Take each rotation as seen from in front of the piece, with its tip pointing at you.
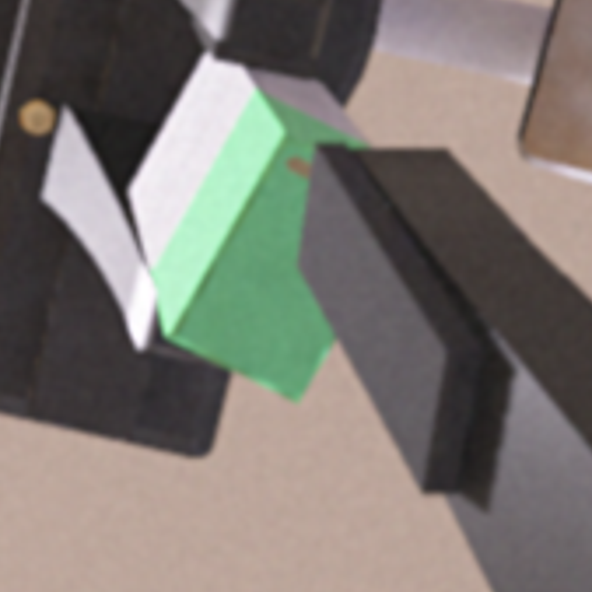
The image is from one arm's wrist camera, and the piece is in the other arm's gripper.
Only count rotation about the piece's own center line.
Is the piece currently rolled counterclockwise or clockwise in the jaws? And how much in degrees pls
clockwise, 15°
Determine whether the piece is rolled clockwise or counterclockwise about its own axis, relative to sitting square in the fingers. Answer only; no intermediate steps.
clockwise
